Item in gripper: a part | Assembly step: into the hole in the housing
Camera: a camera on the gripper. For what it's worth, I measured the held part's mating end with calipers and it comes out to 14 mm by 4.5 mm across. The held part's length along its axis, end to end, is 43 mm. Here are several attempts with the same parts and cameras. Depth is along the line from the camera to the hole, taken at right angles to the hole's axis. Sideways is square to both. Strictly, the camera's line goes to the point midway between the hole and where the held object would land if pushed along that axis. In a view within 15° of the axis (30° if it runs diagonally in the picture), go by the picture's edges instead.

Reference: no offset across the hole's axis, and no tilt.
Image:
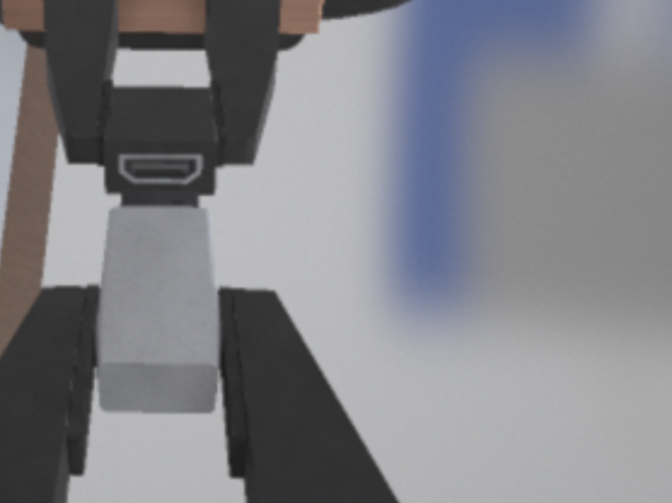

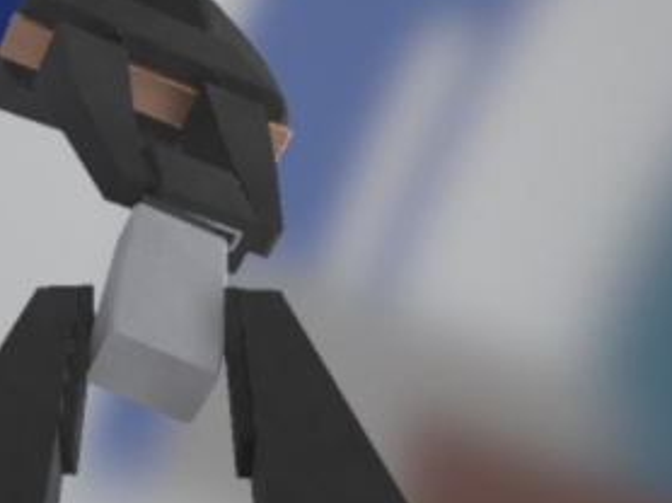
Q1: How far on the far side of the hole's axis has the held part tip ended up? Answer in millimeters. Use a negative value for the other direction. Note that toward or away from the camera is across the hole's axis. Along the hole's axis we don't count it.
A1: -9.4
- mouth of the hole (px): (200, 233)

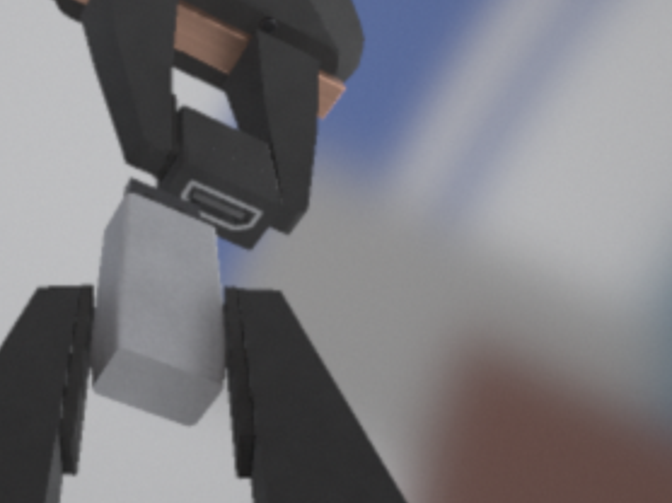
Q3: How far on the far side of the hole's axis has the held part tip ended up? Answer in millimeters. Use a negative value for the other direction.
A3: -7.5
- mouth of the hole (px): (219, 208)

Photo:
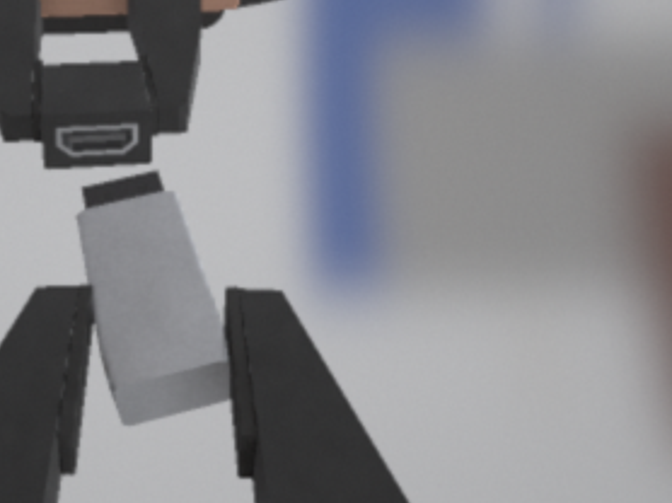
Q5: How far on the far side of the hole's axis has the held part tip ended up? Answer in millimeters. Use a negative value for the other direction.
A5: 0.5
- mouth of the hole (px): (97, 140)

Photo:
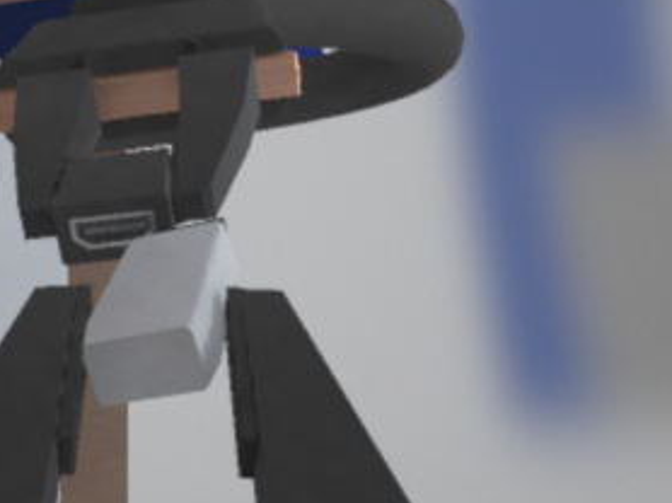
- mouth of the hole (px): (113, 230)

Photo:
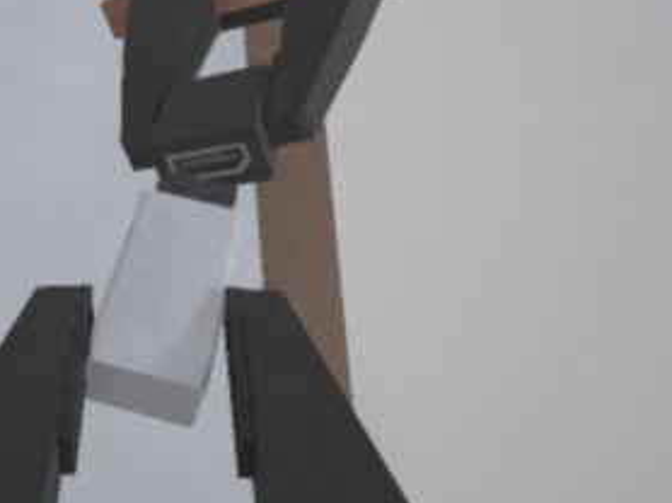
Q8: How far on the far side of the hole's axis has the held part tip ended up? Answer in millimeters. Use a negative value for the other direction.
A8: -1.7
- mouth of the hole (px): (209, 163)

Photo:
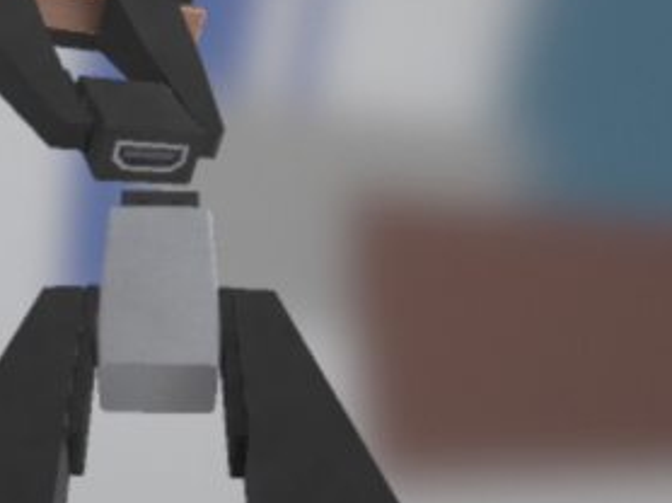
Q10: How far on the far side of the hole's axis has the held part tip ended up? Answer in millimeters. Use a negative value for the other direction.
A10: -3.5
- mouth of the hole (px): (149, 157)

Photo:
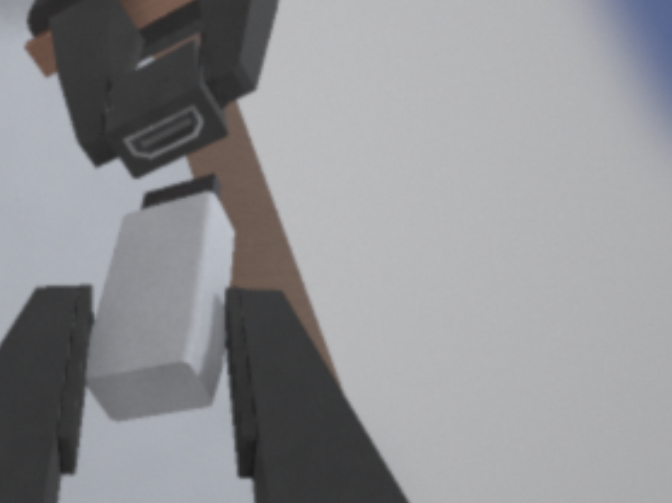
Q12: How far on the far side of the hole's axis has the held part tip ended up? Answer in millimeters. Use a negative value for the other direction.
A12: 2.5
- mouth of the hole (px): (166, 134)
